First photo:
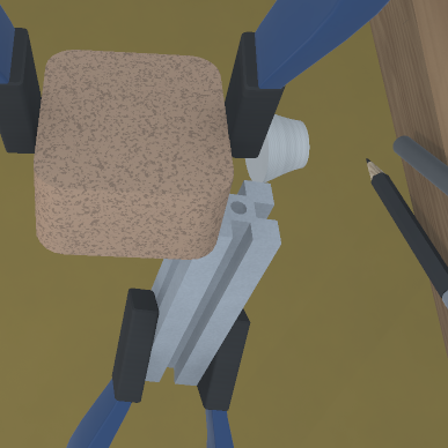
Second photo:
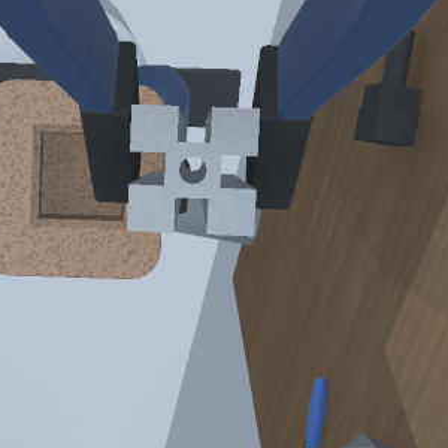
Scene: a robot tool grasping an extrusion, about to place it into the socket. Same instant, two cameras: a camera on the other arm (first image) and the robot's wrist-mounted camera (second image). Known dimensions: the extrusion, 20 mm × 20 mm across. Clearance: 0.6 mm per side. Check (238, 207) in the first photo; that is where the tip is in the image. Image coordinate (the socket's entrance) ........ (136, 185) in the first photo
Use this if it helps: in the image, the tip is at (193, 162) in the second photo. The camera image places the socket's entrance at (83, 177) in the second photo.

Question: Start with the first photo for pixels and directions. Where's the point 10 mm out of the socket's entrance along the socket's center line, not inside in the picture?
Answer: (133, 210)

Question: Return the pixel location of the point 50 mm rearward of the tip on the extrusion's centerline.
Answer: (188, 308)

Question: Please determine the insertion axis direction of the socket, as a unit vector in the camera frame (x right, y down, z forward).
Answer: [0.06, -0.69, -0.72]

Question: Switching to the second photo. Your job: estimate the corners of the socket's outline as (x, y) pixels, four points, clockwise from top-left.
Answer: (40, 131), (128, 134), (125, 222), (37, 219)

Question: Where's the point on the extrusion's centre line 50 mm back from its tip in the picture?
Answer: (193, 166)

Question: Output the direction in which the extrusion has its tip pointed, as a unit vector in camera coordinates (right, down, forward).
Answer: [0.08, -0.05, 1.00]

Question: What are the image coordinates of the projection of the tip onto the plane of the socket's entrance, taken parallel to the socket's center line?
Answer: (192, 161)

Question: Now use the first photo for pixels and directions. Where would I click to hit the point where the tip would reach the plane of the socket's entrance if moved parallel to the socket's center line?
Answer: (239, 203)

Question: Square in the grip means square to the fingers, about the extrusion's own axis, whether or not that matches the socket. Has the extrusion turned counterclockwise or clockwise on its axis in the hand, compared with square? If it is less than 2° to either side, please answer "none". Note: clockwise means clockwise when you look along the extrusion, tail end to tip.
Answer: none

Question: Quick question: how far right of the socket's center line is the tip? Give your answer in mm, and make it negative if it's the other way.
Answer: 27

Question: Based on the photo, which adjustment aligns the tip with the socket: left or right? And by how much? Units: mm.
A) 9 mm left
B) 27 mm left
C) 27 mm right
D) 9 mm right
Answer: B

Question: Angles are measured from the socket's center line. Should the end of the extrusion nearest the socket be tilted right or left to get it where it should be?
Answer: left

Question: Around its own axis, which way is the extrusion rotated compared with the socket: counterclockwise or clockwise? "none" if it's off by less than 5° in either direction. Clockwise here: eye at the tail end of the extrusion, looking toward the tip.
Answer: none
